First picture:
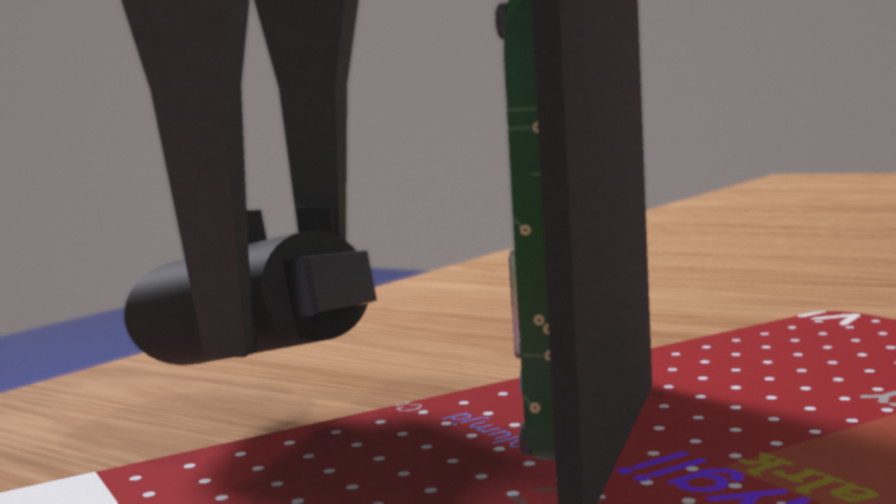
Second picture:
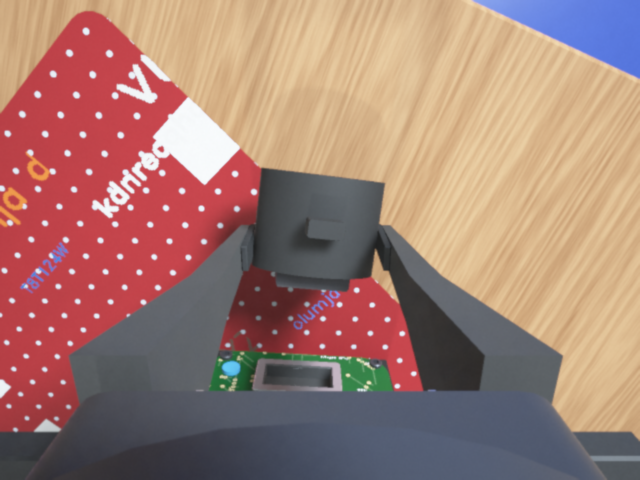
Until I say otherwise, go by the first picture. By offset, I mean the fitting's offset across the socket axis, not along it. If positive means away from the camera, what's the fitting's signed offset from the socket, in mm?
+2.2 mm
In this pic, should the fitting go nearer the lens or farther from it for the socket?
Nearer
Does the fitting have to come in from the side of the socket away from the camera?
Yes
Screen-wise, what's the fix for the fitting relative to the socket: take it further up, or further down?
Take it further down on the screen.
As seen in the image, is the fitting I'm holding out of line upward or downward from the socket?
upward
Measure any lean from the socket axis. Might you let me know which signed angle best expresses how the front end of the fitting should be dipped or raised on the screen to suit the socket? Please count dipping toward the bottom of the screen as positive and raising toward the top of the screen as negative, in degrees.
+10°
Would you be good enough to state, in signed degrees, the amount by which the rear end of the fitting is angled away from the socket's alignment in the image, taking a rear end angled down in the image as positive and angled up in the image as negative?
+10°
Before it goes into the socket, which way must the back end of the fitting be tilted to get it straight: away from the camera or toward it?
The back end must be tilted 5° toward the camera.
